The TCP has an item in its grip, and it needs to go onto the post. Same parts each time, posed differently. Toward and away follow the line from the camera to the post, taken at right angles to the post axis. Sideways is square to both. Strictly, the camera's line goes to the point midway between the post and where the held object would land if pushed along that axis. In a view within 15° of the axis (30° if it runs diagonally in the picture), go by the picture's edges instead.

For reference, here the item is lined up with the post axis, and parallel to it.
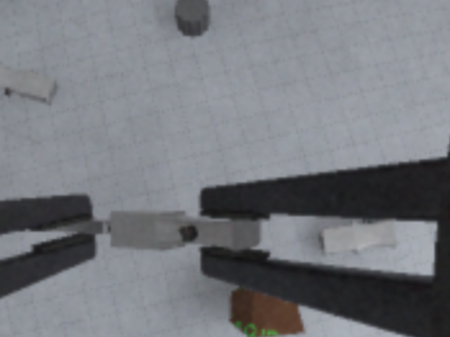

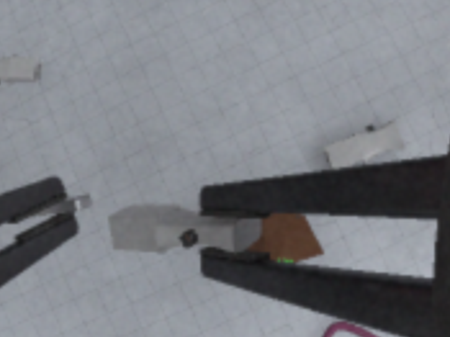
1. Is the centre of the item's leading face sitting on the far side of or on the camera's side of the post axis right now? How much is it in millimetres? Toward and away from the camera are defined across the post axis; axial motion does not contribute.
far side, 1.1 mm
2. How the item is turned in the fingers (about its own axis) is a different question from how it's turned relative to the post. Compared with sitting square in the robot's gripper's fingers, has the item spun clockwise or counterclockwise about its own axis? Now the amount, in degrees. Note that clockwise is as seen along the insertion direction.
counterclockwise, 14°
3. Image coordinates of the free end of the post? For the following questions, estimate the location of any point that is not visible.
(85,202)
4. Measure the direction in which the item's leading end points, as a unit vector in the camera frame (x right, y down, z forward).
[-0.85, 0.00, 0.53]
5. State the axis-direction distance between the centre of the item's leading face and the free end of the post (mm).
14.7 mm

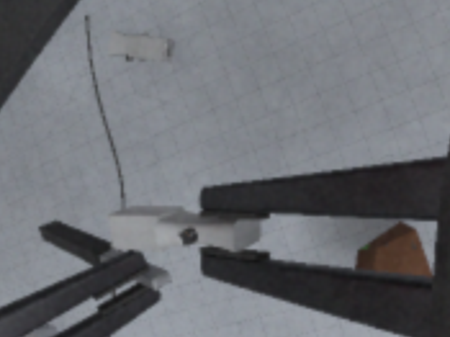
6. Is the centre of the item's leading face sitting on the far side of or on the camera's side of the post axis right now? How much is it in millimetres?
camera's side, 24.0 mm
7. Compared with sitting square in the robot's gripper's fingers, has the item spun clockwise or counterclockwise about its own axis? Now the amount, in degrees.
counterclockwise, 9°
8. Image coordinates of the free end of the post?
(163,281)
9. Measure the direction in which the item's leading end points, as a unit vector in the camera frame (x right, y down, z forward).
[-0.85, 0.00, 0.53]
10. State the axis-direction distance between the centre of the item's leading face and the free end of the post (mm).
4.7 mm

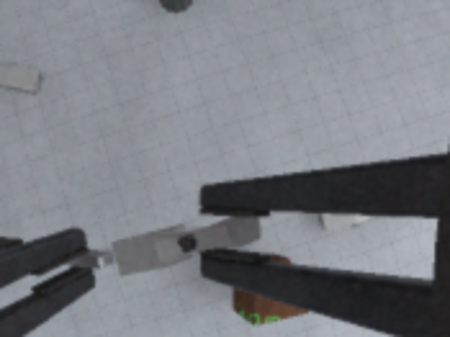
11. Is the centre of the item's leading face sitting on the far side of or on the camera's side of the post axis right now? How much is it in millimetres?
far side, 1.4 mm
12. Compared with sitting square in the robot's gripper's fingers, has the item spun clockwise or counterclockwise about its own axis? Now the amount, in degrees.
counterclockwise, 6°
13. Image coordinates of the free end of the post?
(108,260)
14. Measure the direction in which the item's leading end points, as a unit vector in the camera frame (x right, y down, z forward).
[-0.79, 0.24, 0.57]
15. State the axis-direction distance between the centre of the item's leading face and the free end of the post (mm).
6.9 mm

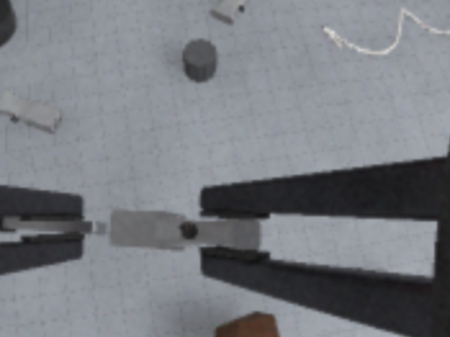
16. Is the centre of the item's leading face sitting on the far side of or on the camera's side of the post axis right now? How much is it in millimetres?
camera's side, 0.1 mm
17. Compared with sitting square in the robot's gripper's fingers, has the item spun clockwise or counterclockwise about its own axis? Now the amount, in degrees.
clockwise, 9°
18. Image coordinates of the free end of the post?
(101,228)
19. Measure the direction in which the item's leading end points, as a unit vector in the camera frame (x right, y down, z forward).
[-0.85, 0.00, 0.53]
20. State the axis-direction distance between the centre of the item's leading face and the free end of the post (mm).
8.9 mm
